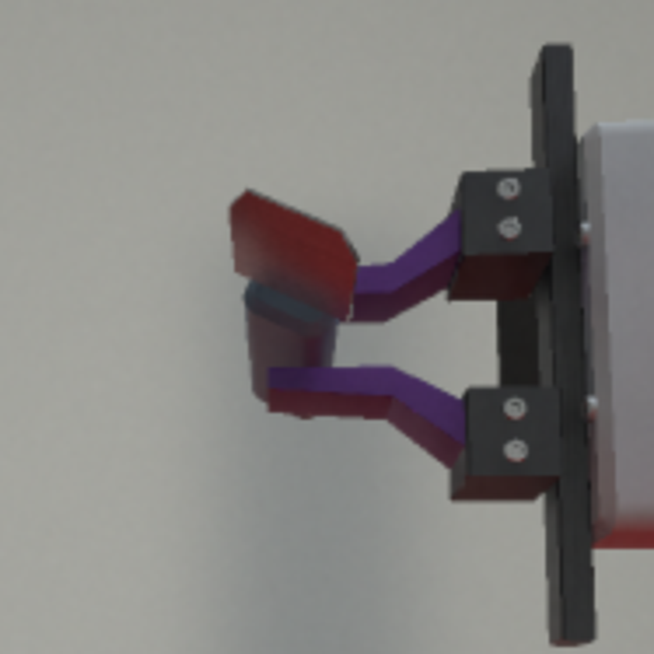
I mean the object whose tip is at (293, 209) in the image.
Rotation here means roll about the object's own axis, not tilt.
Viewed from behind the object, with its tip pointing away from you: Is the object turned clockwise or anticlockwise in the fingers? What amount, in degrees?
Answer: Anticlockwise, 27°
